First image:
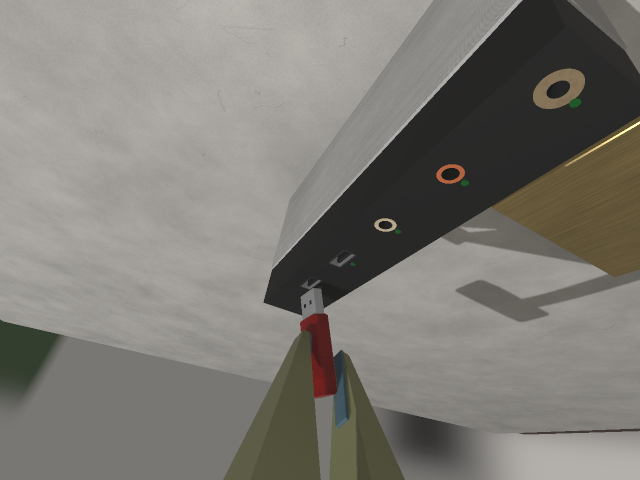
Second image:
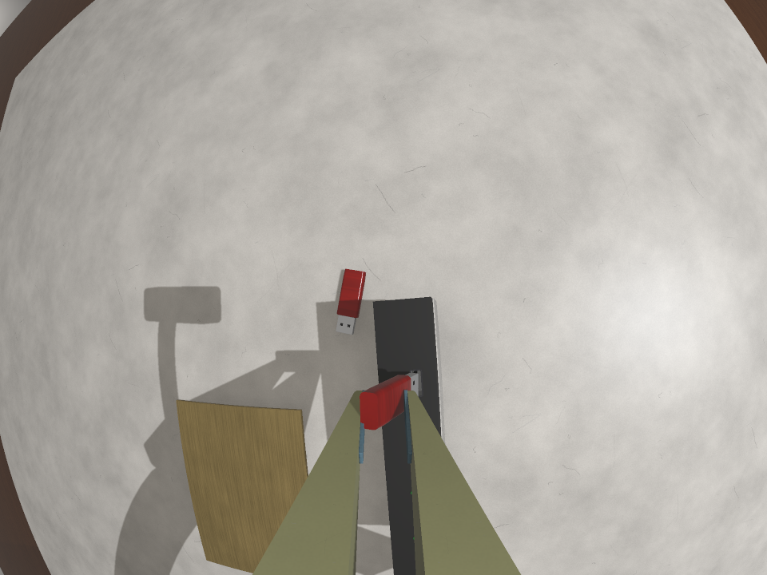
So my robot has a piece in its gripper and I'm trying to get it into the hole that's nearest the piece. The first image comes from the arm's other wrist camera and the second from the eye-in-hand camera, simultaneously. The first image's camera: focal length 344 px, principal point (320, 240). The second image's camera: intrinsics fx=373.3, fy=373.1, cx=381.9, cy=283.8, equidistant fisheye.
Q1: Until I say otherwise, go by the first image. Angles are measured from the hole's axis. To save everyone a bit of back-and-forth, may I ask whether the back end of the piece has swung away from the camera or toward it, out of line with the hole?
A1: Away
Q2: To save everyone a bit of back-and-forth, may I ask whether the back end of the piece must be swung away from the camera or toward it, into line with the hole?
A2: Toward
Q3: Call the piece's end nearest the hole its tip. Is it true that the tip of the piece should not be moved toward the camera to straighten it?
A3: Yes
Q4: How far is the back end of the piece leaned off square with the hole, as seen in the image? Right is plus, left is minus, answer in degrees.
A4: 16°
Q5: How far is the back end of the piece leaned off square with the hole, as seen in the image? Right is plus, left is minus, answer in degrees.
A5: 16°
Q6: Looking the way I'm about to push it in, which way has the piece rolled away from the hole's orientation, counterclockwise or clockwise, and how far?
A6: Clockwise, 4°.
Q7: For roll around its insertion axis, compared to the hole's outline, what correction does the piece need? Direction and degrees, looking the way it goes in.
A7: Counterclockwise 4°
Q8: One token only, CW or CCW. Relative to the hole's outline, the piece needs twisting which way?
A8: CCW
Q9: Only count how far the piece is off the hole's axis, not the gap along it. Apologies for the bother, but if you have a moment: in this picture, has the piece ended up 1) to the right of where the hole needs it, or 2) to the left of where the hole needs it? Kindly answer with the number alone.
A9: 1
